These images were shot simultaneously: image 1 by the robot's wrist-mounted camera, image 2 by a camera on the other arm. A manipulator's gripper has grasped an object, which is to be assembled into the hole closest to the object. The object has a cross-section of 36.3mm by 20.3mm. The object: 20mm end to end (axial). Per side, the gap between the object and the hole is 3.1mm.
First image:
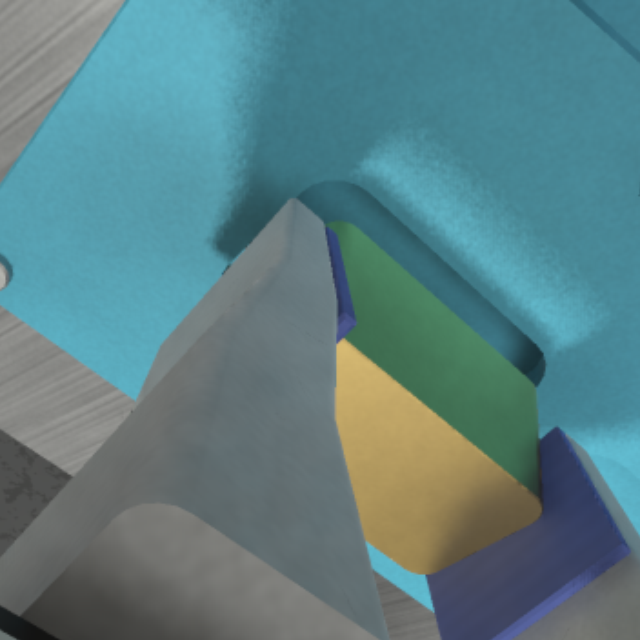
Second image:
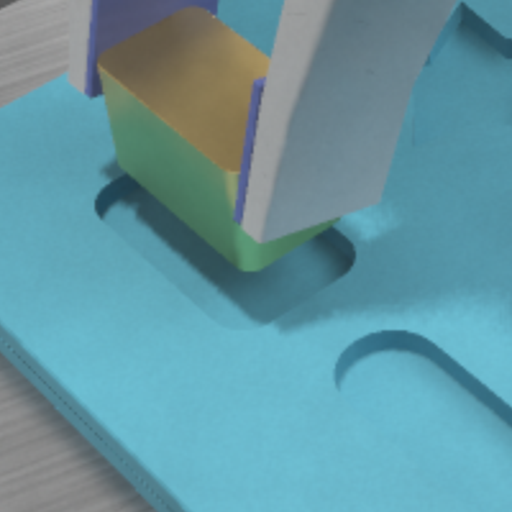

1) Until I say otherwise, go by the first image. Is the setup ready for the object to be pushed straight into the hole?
Yes. It's lined up and straight, so slide it straight in.
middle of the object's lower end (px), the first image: (388, 352)
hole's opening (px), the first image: (382, 330)
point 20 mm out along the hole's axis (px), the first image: (368, 429)
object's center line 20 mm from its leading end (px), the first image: (374, 462)
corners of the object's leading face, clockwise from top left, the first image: (230, 311), (339, 210), (546, 393), (428, 466)
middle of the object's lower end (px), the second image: (228, 185)
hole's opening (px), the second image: (222, 228)
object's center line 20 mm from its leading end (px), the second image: (214, 87)
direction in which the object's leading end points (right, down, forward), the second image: [0.04, 0.64, 0.77]
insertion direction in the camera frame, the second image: [0.04, 0.64, 0.77]
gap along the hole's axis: 7.4 mm
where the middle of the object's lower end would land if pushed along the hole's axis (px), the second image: (233, 219)
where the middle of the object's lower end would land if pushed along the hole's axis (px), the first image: (392, 318)

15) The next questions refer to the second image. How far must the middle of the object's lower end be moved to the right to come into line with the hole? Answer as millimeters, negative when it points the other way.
-1.9

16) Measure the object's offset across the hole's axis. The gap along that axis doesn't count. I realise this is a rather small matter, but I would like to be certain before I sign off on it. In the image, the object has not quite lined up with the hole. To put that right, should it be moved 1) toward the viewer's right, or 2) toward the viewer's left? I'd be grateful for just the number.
2
